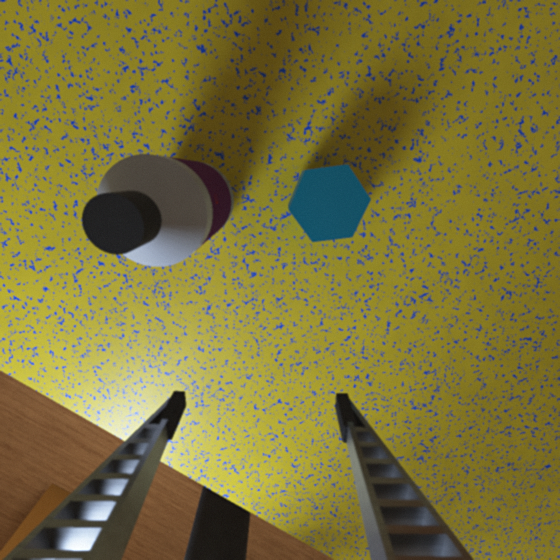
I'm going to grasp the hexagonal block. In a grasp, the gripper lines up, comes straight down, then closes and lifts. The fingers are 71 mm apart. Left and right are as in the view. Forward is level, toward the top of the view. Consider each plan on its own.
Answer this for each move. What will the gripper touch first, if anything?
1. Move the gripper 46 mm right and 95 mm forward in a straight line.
Nothing
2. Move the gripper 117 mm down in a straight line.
Nothing
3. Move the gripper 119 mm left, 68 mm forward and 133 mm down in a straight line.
The bottle
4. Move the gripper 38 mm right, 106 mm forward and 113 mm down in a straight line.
Nothing
